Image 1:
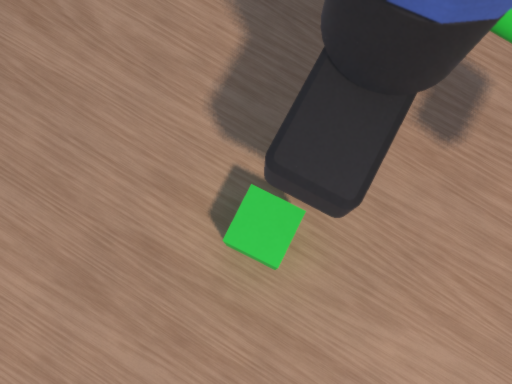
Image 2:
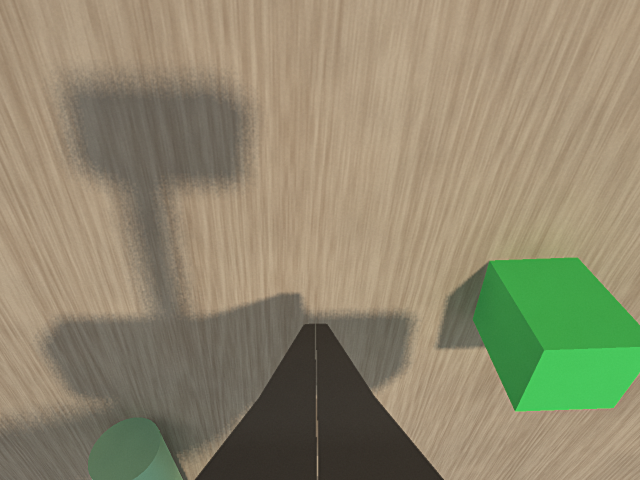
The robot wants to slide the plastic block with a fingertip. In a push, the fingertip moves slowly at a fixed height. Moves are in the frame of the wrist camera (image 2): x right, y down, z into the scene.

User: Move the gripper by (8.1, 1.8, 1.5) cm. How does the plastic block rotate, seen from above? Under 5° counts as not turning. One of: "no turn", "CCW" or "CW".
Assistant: CCW

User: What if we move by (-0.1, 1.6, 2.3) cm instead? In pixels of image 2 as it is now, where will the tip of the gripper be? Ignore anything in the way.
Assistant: (314, 355)

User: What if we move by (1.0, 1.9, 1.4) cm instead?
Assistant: (343, 369)

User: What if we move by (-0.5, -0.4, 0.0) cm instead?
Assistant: (301, 314)

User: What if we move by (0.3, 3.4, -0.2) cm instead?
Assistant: (325, 433)

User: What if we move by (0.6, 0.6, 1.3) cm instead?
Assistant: (332, 334)

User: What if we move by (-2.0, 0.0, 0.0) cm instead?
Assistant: (255, 327)
